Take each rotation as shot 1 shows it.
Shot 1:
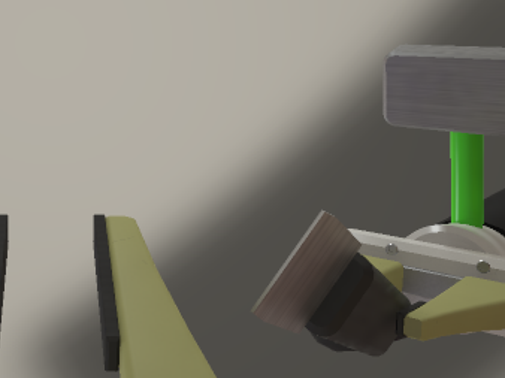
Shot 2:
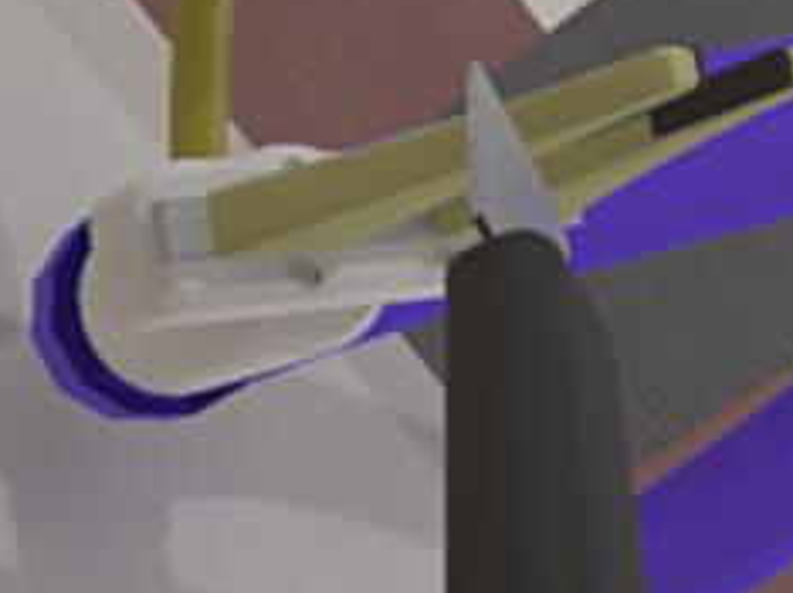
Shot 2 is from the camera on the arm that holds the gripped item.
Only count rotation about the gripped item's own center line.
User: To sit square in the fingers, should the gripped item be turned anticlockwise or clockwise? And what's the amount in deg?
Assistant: 25 degrees anticlockwise

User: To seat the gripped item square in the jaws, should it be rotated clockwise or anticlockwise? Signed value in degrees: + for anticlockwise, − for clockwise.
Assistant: 25

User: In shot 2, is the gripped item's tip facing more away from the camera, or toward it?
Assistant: Away
